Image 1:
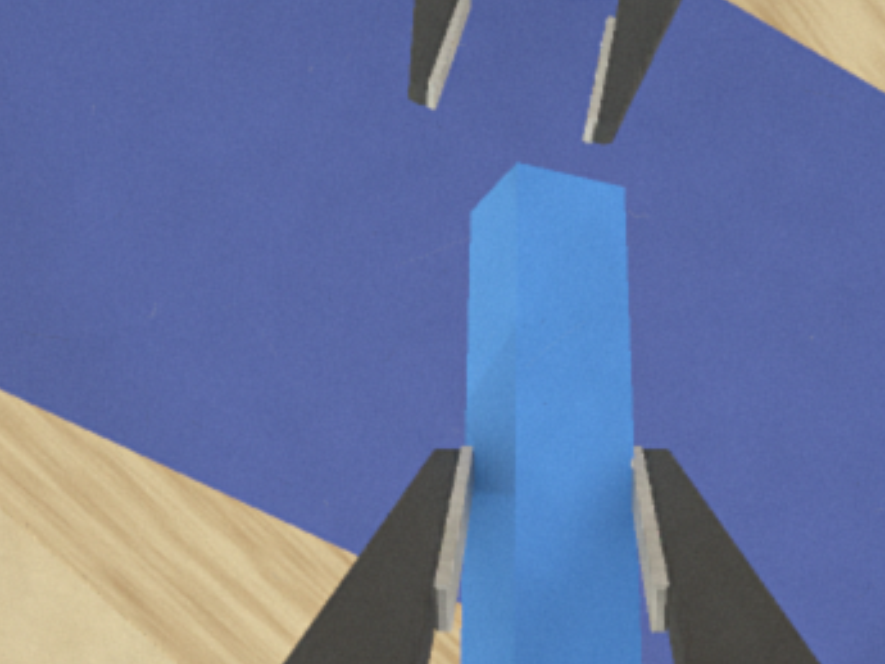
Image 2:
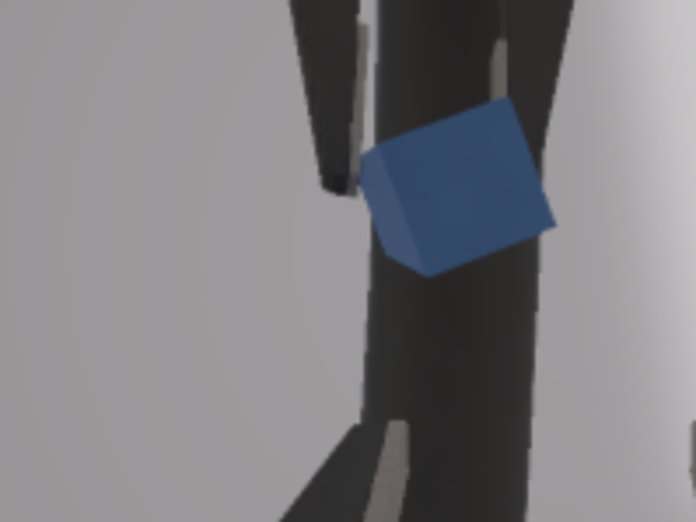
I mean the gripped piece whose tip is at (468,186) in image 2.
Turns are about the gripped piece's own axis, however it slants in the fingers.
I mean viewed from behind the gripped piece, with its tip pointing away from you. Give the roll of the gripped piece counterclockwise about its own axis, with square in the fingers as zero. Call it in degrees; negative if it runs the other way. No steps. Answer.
-26
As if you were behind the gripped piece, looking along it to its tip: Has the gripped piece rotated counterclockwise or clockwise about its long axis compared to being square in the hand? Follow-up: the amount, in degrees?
26° clockwise
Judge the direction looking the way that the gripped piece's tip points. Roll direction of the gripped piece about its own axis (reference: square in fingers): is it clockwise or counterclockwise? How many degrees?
26° clockwise
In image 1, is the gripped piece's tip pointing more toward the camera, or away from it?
Away
